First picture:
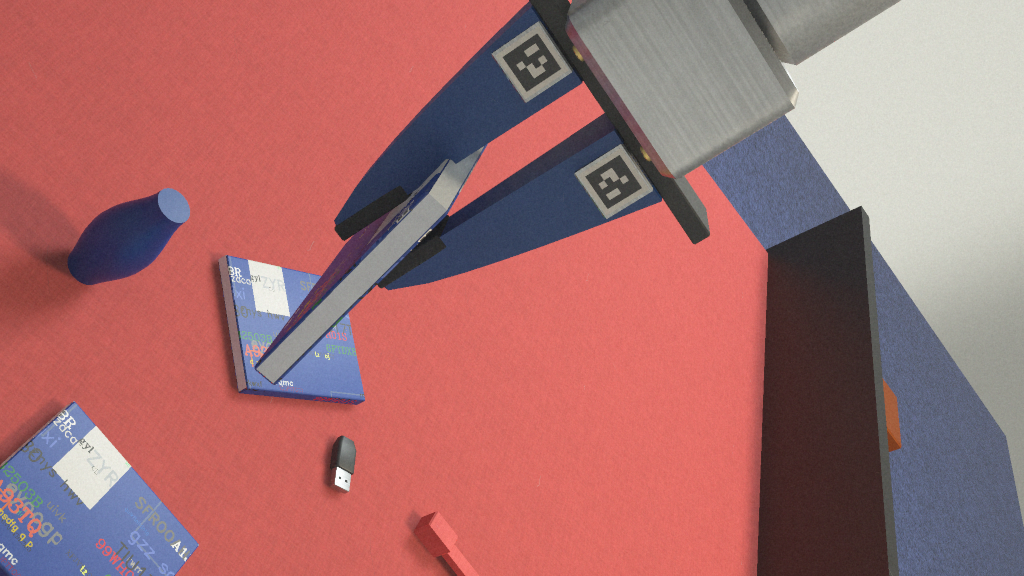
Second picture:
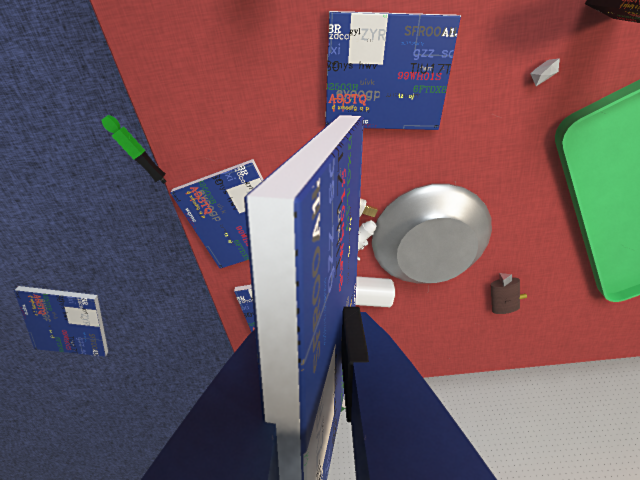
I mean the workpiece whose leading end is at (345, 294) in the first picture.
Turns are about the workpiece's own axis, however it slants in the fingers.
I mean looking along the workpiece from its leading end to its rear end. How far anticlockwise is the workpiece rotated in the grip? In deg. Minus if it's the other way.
12

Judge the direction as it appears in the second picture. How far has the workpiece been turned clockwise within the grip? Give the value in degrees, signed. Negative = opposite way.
12

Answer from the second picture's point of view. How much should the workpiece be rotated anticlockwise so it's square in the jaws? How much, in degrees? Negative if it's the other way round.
12

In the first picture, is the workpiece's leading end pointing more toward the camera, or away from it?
toward
